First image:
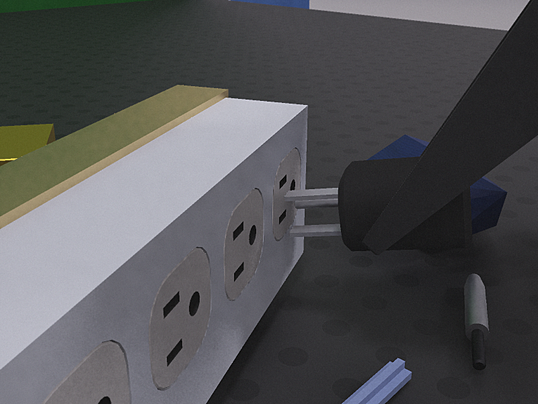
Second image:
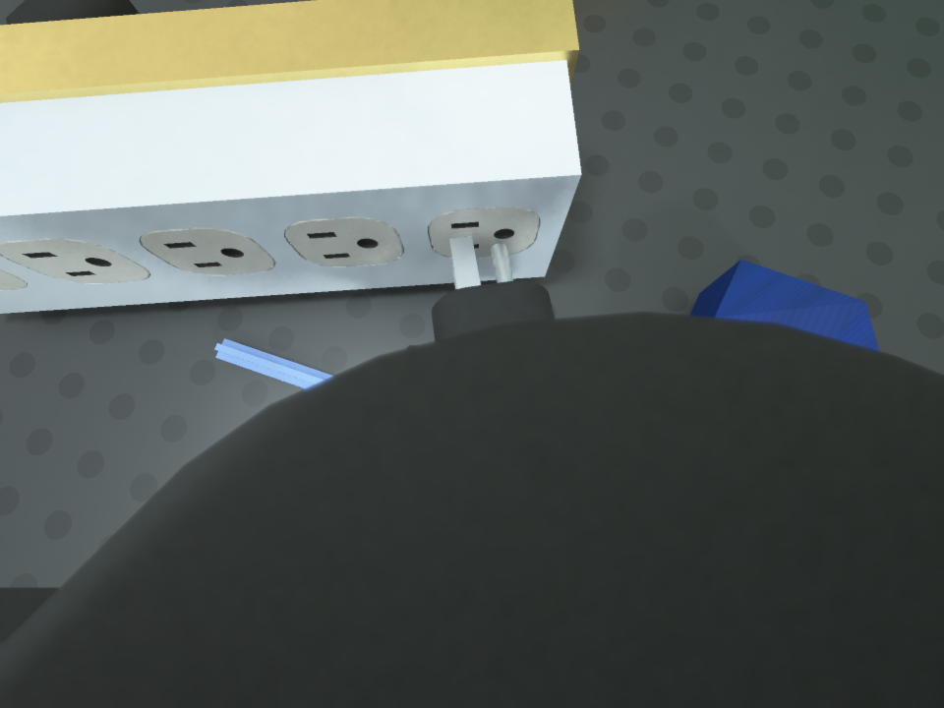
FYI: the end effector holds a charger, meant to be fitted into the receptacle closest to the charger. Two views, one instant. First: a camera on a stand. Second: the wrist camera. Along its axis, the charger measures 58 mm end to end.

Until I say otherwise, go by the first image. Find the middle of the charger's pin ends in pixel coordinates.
(291, 208)
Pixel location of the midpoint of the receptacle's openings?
(287, 193)
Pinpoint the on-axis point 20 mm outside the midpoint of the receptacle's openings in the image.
(345, 201)
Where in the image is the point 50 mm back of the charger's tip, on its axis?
(444, 200)
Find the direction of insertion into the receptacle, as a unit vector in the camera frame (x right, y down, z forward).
[-0.94, -0.14, 0.30]
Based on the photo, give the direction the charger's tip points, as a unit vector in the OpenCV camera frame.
[-0.96, 0.05, 0.29]
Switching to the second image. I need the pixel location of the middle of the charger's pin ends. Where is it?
(478, 249)
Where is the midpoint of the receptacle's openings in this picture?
(483, 235)
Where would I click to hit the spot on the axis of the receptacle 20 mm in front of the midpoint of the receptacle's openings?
(488, 301)
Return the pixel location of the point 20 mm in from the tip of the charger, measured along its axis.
(489, 308)
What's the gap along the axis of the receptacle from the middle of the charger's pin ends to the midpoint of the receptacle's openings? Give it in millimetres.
2 mm
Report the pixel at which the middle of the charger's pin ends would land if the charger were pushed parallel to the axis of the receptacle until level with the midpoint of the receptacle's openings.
(478, 243)
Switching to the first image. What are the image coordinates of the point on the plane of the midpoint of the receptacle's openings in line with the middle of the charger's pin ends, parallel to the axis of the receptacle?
(285, 207)
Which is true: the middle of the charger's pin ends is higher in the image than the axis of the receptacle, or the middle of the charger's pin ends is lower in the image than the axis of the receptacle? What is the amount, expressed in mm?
Lower, 5 mm
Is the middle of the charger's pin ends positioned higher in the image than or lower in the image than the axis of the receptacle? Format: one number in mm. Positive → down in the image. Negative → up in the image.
5
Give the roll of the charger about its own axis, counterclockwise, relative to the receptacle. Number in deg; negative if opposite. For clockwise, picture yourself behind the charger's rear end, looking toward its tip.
-1
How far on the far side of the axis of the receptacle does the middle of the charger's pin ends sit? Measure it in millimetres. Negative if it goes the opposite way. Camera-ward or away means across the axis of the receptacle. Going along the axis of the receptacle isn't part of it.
0
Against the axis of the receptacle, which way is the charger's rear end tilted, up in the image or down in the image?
Up
